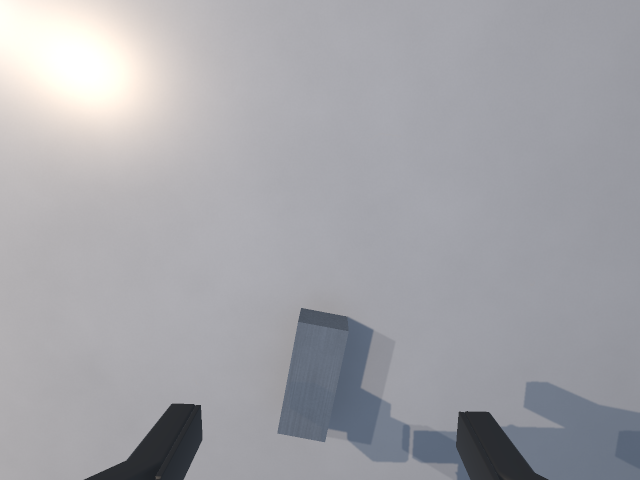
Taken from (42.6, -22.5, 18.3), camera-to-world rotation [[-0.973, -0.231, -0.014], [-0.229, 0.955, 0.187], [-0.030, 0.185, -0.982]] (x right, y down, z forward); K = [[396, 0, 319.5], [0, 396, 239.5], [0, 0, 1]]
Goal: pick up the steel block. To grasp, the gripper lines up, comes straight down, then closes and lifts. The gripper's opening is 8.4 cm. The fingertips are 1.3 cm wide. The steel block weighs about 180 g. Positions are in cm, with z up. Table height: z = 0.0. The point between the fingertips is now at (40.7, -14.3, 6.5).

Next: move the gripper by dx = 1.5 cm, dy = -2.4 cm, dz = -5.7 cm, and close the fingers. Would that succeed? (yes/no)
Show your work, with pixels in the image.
Open fingertips: (219, 290) and (402, 293)
Their height above the table: 0.9 cm
Way in: clear.
Between the pads: nothing. They close 0.5 cm to the side of it.
Answer: no
